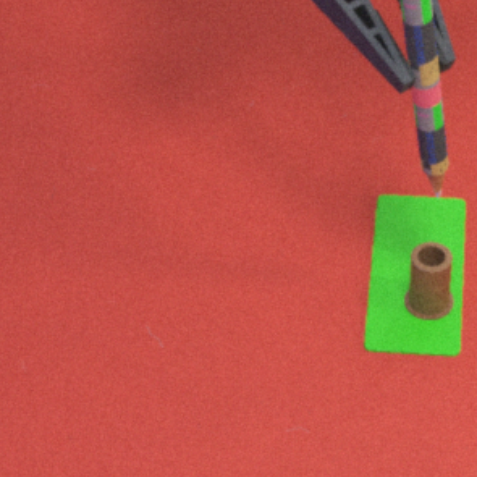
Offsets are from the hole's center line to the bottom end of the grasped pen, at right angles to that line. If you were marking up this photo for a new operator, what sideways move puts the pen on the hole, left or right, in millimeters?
Left, 1 mm
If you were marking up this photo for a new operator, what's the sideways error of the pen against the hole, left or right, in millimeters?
Right, 1 mm
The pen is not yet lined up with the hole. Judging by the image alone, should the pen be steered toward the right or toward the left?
Toward the left
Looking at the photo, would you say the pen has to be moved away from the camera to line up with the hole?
No
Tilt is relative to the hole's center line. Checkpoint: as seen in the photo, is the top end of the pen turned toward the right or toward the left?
left
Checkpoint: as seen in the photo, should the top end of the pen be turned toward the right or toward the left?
right
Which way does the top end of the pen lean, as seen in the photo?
Left
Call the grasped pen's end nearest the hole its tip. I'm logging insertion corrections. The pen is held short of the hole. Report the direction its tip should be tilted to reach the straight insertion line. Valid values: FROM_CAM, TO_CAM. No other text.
TO_CAM
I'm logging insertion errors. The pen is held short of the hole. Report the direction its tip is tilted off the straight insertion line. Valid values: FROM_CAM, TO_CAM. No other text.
FROM_CAM
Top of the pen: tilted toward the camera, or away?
Toward
